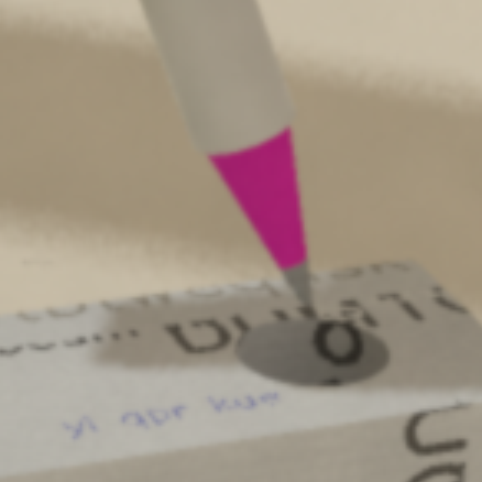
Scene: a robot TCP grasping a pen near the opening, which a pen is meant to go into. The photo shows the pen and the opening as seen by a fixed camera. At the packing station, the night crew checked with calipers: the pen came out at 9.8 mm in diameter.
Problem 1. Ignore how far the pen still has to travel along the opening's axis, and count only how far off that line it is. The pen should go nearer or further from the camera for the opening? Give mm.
Further, 4.8 mm.
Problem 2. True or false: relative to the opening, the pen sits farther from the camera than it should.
False
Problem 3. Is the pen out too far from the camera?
No
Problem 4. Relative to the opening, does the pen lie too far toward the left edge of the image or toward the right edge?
It lies too far toward the left edge.
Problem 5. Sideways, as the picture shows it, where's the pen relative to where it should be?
Too far left
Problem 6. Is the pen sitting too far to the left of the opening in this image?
Yes
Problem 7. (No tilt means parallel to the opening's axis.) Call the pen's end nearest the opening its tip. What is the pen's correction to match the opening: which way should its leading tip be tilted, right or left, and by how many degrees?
Left, 21 degrees
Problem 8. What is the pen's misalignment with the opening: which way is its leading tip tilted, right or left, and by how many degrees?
Right, 21 degrees
